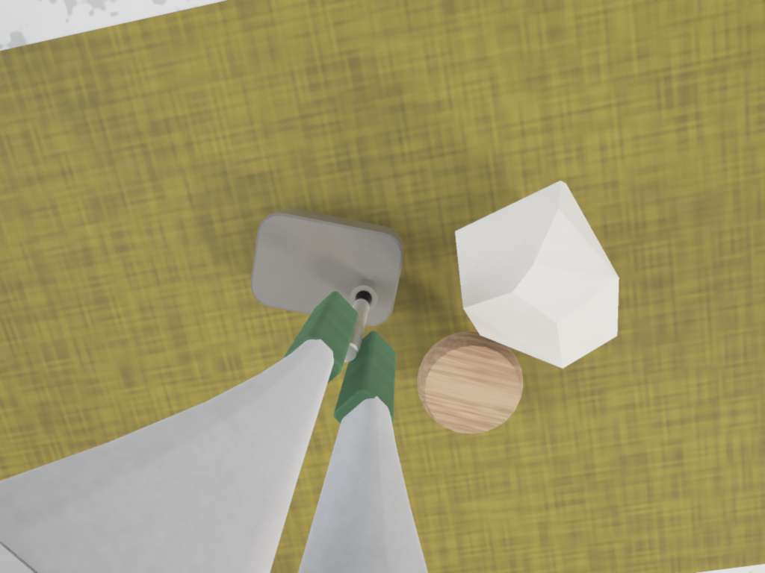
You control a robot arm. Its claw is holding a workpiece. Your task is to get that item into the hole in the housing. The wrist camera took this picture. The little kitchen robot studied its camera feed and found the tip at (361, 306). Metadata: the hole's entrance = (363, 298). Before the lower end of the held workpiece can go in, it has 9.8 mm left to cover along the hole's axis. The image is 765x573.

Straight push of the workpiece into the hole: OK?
Yes. It's lined up and straight, so slide it straight in.
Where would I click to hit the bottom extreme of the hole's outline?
(363, 307)
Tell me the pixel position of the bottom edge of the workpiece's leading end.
(361, 312)
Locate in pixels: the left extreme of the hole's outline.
(355, 298)
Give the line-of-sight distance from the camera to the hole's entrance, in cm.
19.4 cm
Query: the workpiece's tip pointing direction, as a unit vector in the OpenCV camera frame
[0.04, -0.23, 0.97]
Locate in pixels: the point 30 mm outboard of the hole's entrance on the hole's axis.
(356, 322)
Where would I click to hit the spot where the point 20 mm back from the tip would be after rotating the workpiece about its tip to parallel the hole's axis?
(356, 322)
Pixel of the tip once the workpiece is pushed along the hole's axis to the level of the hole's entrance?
(363, 299)
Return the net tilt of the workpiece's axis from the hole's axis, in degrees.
0
